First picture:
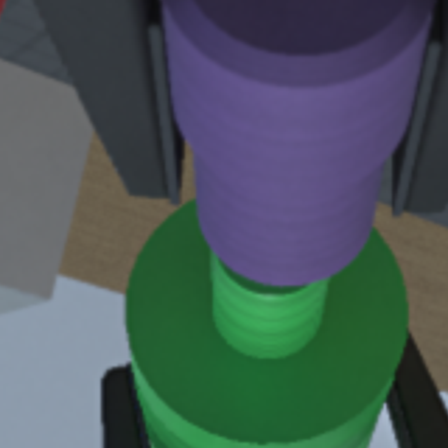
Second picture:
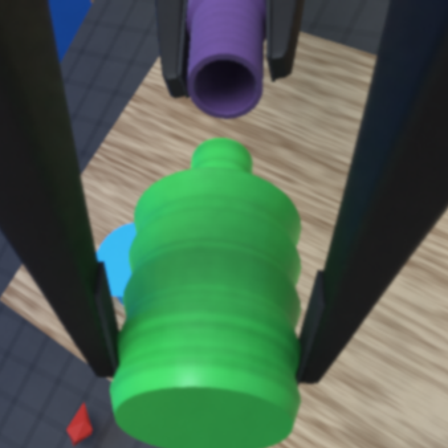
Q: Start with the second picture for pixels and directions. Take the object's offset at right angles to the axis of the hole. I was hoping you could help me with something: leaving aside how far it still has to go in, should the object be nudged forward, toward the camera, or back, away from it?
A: forward
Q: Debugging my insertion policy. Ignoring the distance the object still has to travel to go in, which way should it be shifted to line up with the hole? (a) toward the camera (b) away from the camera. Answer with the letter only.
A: a
